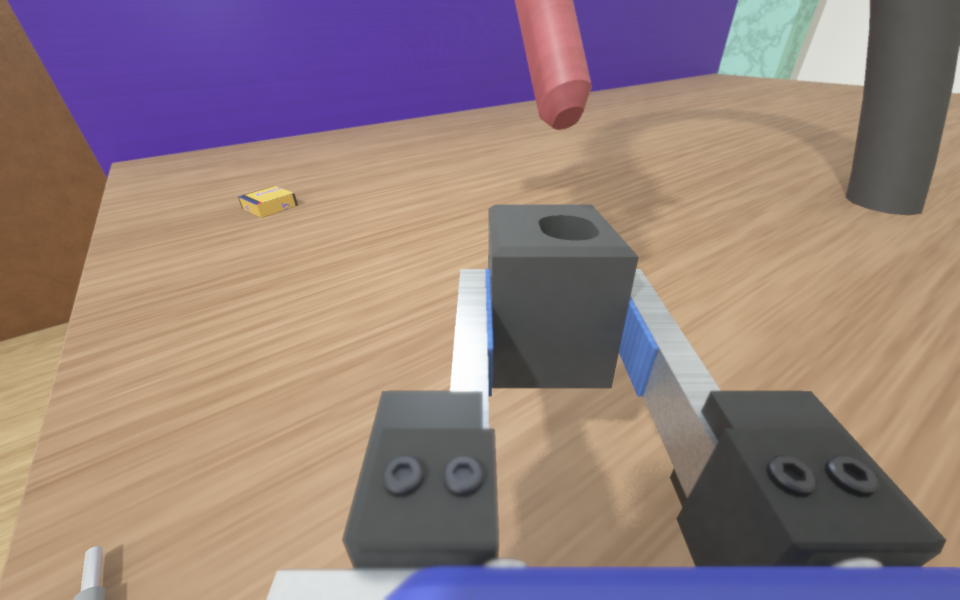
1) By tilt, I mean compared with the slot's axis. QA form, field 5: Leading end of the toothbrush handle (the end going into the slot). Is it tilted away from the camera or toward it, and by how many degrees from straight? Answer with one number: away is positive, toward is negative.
-30°

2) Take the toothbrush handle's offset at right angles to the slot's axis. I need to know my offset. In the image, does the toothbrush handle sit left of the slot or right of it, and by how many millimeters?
Left of it, 2.7 mm

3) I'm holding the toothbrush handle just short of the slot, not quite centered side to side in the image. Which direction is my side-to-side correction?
Rightward.

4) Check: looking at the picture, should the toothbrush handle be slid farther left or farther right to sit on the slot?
Farther right

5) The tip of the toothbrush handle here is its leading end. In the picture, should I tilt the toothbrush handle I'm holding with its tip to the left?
Yes

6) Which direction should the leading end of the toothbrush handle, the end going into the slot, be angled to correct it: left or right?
left
